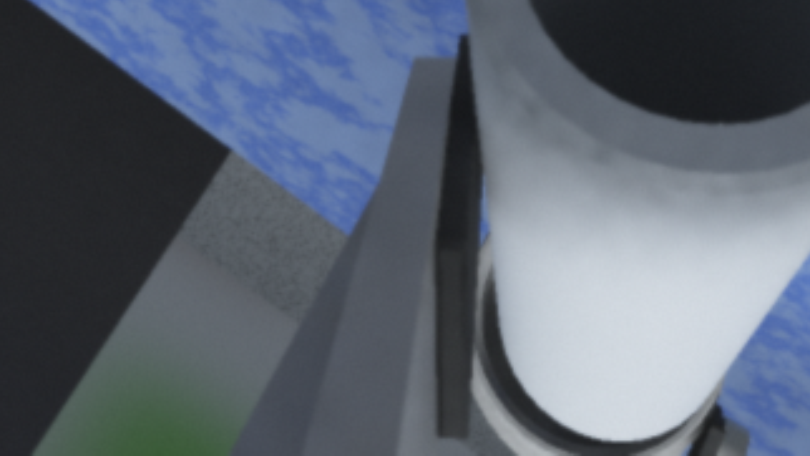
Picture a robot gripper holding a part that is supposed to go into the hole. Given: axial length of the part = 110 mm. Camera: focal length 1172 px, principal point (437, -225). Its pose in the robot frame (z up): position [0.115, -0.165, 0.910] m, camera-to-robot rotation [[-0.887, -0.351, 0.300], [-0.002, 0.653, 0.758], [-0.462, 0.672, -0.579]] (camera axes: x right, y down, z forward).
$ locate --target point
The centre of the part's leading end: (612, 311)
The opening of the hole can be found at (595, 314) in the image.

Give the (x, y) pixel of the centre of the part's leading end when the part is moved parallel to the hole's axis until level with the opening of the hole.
(608, 322)
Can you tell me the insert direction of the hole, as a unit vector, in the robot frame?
[0.00, 0.99, -0.16]
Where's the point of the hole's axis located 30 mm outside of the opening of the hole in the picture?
(605, 280)
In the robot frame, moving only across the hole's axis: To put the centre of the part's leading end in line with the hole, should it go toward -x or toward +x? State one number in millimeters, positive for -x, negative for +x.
-2.2
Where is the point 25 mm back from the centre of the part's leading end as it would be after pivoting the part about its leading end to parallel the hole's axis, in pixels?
(622, 281)
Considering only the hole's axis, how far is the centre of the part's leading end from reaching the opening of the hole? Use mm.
Can't tell exactly from nearly end-on: roughly 0 to 16 mm. A look from the side would help.
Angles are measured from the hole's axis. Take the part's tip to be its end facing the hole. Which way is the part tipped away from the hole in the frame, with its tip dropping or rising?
dropping
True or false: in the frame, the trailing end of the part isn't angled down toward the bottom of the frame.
True
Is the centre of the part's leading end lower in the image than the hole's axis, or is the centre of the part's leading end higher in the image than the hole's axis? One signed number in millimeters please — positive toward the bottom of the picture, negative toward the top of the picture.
1.2
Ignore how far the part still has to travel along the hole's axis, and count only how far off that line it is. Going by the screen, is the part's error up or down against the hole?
The error is down on the screen.
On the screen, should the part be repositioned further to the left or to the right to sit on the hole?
It should be repositioned further to the left.
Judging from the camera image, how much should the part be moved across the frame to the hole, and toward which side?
1.8 mm toward the left
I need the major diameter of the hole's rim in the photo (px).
254
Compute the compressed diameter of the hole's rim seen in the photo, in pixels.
228
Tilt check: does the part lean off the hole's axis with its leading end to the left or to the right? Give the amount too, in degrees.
0°
